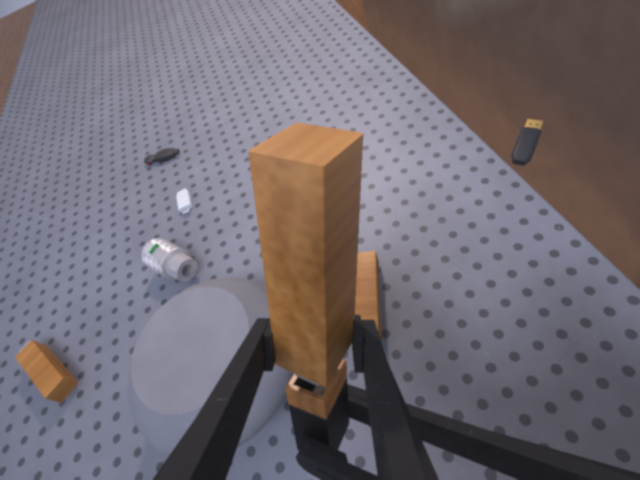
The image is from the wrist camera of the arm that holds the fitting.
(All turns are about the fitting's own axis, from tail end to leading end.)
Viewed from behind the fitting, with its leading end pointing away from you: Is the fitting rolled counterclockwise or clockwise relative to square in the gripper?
clockwise
